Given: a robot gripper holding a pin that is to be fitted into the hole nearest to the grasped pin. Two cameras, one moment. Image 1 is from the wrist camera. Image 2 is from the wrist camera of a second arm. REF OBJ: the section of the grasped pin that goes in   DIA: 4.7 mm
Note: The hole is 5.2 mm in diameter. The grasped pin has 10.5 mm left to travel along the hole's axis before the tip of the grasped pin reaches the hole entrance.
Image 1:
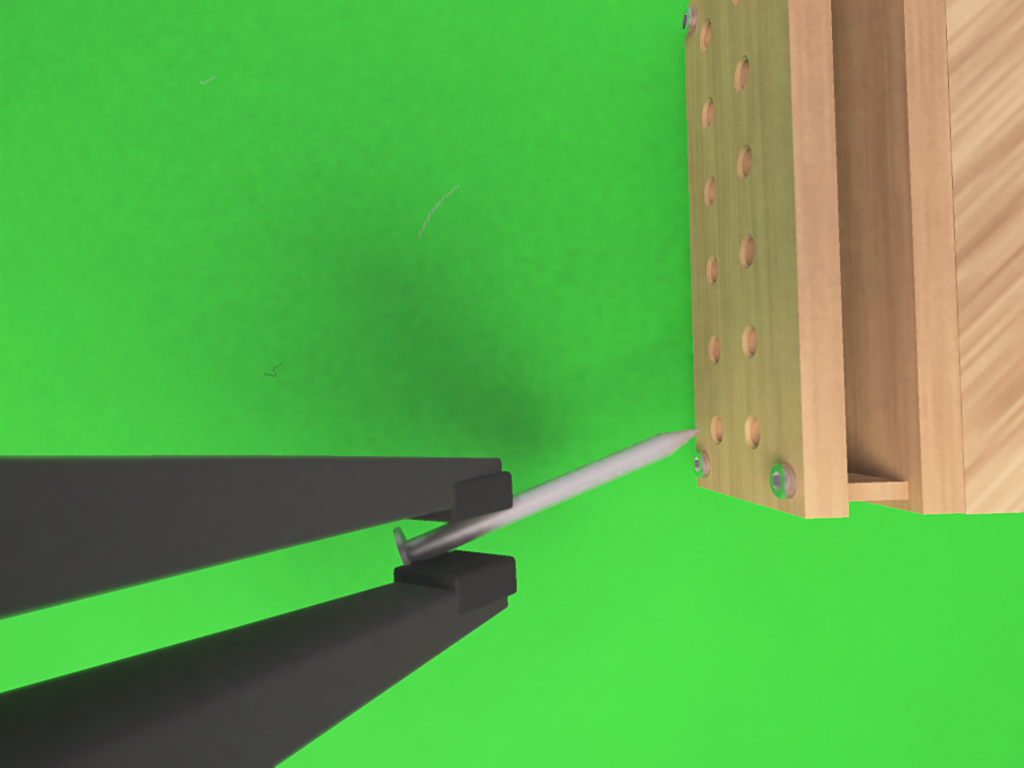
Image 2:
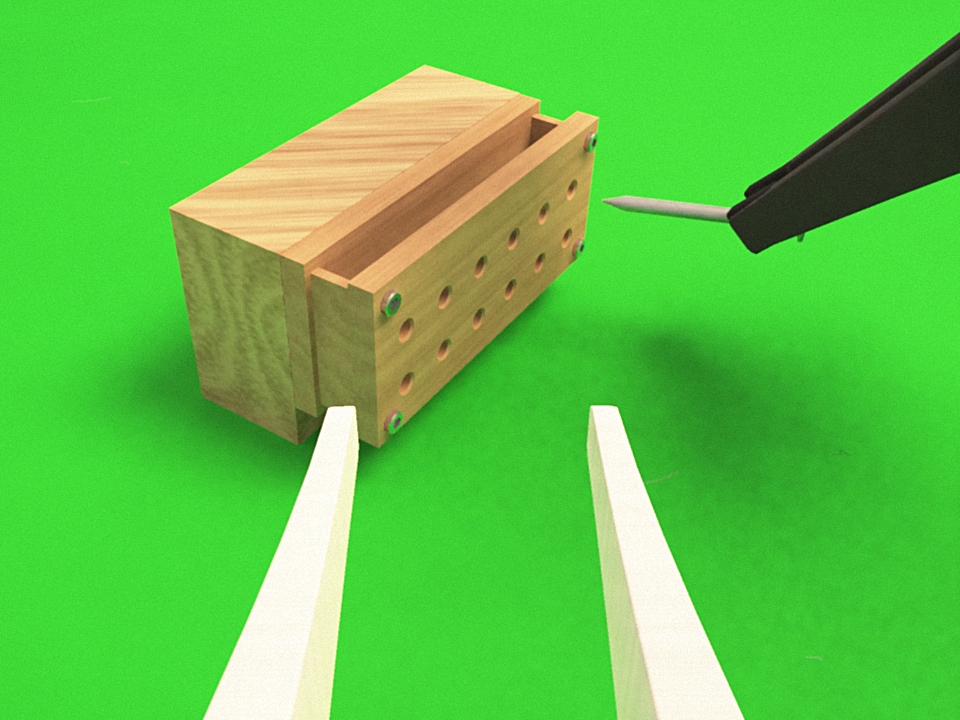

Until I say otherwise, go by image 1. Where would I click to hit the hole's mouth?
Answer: (752, 432)
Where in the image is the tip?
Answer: (698, 430)
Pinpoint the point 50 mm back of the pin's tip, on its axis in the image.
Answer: (450, 536)
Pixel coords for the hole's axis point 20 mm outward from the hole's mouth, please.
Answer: (649, 434)
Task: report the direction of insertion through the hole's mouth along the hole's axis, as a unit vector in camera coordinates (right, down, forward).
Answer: [1.00, -0.02, 0.09]
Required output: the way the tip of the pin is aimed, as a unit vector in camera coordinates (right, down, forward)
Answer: [0.92, -0.37, 0.11]
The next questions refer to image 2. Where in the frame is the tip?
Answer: (602, 200)
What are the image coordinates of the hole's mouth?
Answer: (572, 189)
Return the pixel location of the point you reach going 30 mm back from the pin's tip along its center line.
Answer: (703, 212)
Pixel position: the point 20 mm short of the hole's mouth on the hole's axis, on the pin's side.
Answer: (631, 209)
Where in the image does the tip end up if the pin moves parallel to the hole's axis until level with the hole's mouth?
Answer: (571, 190)
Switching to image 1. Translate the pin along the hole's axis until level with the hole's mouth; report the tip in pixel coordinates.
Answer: (752, 428)
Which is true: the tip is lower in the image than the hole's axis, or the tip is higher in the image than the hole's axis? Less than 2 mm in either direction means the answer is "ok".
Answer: ok
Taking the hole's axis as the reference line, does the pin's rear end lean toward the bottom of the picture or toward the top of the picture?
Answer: Down
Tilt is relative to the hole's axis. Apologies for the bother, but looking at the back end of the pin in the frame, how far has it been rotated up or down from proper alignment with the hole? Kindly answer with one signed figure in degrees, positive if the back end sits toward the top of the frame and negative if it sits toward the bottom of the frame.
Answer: -21°
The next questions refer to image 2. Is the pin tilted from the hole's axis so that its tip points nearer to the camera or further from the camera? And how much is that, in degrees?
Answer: Nearer, 18°
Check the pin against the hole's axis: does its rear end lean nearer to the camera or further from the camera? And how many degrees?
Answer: Further, 18°
